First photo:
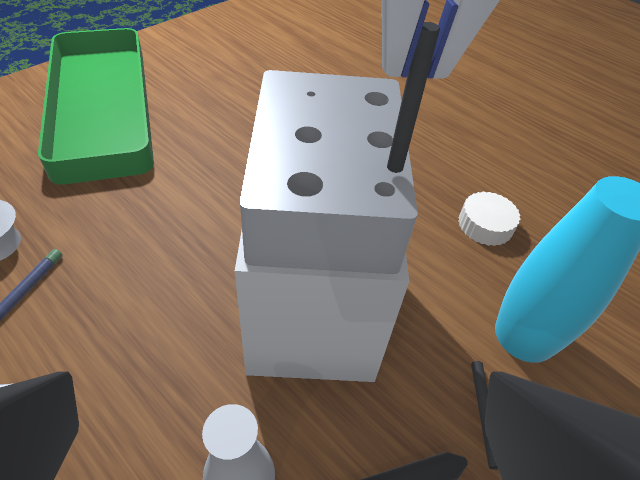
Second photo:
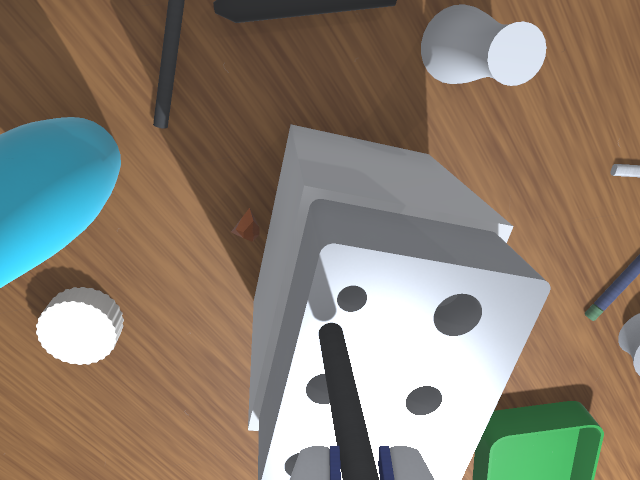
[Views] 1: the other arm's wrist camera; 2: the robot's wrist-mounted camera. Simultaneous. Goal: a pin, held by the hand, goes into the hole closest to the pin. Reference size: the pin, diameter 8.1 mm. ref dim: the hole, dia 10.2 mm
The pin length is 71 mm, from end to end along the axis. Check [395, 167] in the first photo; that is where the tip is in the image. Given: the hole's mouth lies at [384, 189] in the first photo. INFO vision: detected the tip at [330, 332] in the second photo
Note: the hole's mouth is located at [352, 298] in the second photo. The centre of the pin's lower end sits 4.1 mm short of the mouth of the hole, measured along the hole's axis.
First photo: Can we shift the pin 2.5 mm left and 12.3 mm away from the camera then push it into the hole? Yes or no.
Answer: No. That move goes the wrong way. Shift the pin 2.5 mm left and 12.3 mm towards the camera. Then guide it straight in.
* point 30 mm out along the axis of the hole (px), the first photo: [396, 138]
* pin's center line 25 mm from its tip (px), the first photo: [405, 125]
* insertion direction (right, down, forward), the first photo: [-0.07, 0.65, 0.75]
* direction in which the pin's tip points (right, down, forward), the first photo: [-0.07, 0.64, 0.76]
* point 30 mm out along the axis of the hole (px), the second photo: [368, 354]
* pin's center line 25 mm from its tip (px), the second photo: [340, 382]
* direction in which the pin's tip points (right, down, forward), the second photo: [-0.10, -0.40, 0.91]
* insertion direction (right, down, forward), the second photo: [-0.10, -0.41, 0.91]
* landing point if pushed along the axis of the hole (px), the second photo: [329, 325]
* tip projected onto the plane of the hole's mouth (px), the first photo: [393, 173]
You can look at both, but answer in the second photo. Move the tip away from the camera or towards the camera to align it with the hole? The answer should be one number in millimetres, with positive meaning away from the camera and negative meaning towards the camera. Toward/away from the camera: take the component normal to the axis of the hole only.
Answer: -8.1
